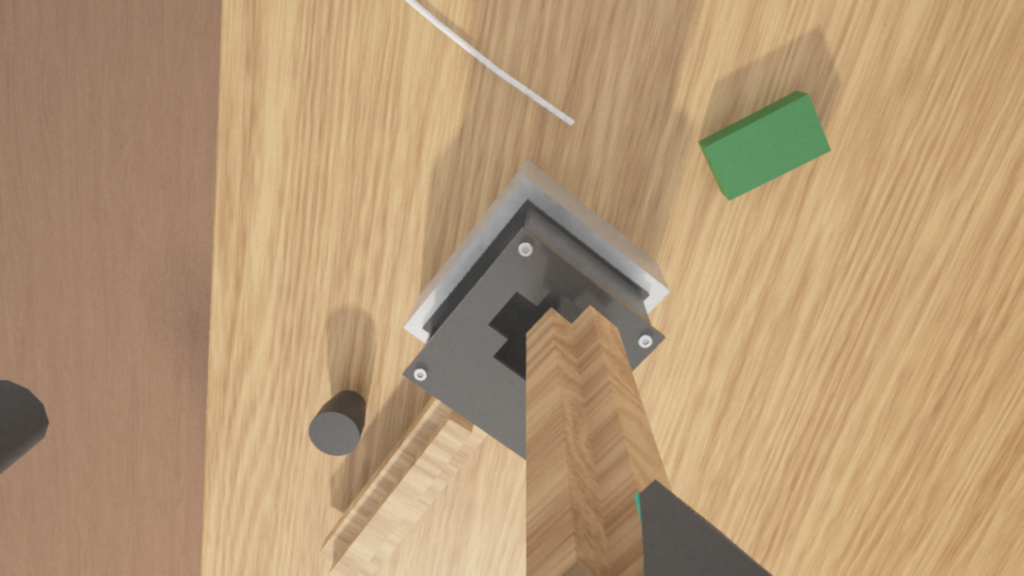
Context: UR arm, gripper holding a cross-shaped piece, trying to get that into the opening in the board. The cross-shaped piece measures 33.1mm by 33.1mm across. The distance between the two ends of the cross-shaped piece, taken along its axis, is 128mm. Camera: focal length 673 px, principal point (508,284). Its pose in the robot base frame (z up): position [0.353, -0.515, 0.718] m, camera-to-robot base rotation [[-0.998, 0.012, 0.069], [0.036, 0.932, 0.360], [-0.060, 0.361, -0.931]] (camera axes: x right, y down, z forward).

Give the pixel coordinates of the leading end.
(572,348)
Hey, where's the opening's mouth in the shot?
(540,336)
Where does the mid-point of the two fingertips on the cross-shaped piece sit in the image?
(607,568)
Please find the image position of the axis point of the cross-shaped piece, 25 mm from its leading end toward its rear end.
(577,379)
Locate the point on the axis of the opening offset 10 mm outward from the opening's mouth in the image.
(540,348)
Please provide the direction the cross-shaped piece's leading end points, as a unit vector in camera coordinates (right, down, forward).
[0.03, -0.32, 0.95]
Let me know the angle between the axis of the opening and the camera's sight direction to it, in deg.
26
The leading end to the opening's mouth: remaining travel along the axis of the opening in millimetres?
14.3 mm
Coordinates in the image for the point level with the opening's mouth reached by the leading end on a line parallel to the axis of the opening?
(571,331)
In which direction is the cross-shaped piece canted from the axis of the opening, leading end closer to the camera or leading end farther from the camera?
farther
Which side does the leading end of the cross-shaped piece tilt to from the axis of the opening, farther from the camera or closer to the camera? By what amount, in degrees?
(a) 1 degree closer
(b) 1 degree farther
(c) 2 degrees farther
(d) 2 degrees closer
c
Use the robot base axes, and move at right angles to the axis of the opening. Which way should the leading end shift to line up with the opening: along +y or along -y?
+y
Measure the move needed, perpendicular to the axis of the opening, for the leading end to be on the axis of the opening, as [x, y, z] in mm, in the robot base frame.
[11.9, 2.0, 0.0]
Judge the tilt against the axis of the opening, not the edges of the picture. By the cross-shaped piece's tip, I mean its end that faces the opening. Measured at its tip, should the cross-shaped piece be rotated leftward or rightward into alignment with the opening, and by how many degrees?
Rightward, 2°
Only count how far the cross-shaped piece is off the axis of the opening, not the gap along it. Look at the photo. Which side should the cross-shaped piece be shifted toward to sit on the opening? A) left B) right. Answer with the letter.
A
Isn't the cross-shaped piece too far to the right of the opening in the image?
Yes
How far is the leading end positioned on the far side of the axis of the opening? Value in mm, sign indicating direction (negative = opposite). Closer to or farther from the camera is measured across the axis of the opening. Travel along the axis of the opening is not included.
-2.0
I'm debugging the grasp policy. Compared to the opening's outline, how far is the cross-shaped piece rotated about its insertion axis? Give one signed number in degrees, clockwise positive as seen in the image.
3°
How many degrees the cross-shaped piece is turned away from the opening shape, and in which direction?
3° clockwise
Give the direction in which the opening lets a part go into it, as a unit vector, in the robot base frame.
[0.00, 0.00, -1.00]
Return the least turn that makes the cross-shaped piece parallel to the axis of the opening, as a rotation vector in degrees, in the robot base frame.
[-2, 2, 0]
